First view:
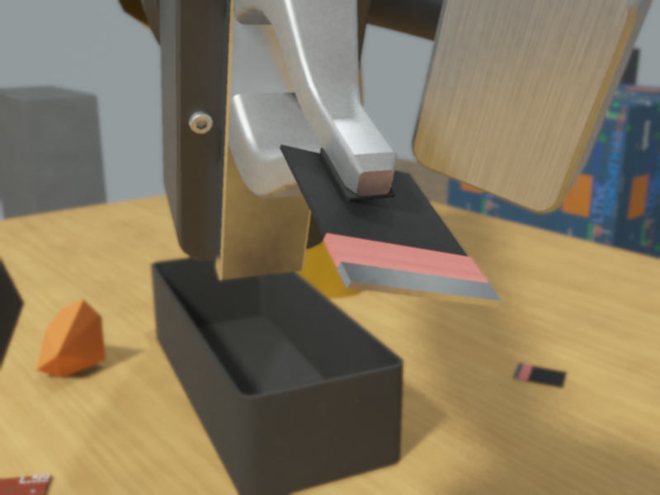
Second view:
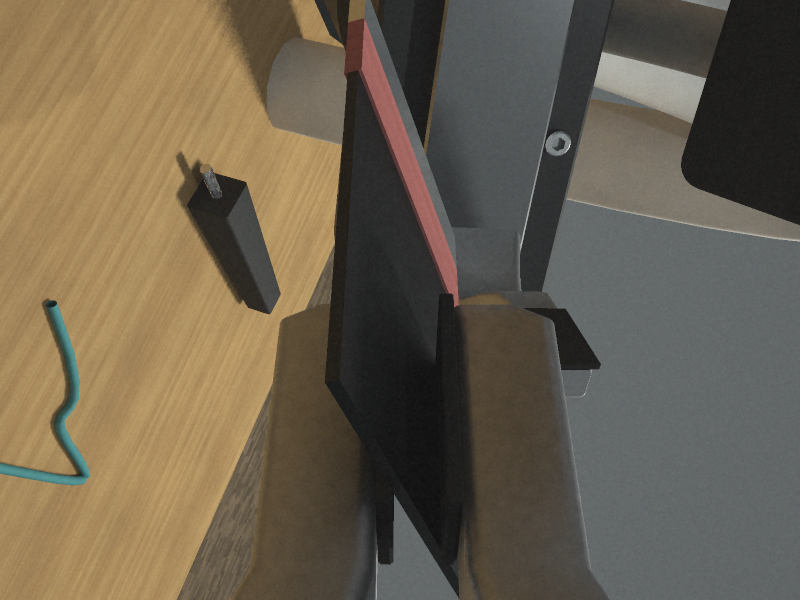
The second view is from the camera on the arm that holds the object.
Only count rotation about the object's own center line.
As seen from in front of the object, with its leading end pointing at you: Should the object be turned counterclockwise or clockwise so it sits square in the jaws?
counterclockwise

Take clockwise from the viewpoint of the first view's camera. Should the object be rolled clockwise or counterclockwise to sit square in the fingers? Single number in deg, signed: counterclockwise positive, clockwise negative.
17
